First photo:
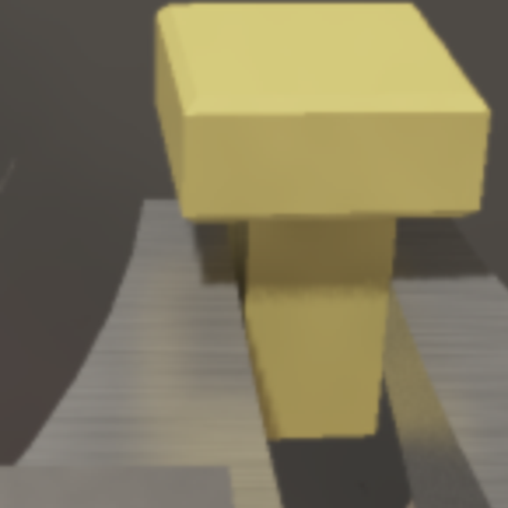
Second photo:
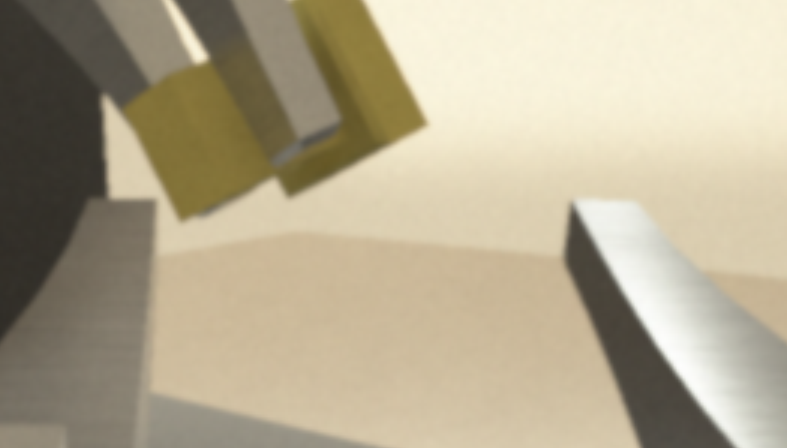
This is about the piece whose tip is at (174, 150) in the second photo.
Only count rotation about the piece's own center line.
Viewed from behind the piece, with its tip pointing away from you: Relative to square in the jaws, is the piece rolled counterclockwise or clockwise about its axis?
Counterclockwise
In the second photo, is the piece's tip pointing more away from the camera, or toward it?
Toward
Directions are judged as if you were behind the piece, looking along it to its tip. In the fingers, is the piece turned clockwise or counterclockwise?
Counterclockwise
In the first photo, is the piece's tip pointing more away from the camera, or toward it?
Away
